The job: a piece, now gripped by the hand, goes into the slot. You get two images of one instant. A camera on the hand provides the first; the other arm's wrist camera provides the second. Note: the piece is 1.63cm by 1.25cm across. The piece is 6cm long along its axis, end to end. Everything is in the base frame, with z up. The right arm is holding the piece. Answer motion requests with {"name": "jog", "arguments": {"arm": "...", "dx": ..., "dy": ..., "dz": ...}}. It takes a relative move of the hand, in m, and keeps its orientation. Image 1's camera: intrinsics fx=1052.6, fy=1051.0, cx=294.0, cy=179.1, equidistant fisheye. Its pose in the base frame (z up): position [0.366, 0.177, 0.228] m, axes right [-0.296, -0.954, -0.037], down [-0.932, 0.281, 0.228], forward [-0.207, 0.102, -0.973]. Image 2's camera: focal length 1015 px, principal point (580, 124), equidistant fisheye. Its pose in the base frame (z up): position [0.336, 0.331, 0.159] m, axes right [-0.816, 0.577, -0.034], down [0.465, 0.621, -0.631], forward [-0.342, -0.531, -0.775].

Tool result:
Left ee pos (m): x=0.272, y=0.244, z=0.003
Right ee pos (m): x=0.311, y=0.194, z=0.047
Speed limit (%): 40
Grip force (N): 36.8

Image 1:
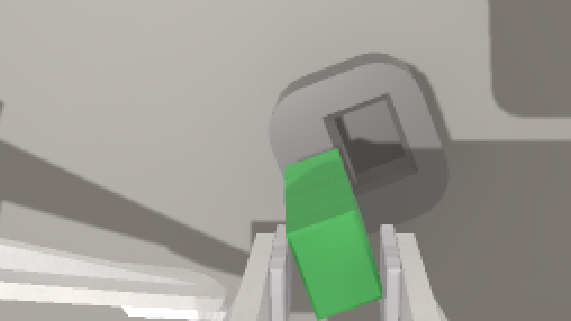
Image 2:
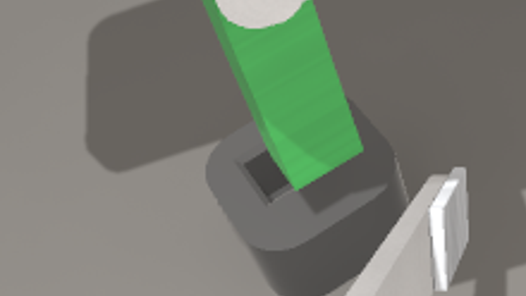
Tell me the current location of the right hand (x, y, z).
x=0.311, y=0.194, z=0.047
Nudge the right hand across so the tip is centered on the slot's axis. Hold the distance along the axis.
{"name": "jog", "arguments": {"arm": "right", "dx": 0.004, "dy": -0.013, "dz": 0.000}}
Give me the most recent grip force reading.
36.8 N
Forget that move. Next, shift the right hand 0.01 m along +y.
{"name": "jog", "arguments": {"arm": "right", "dx": 0.000, "dy": 0.010, "dz": 0.000}}
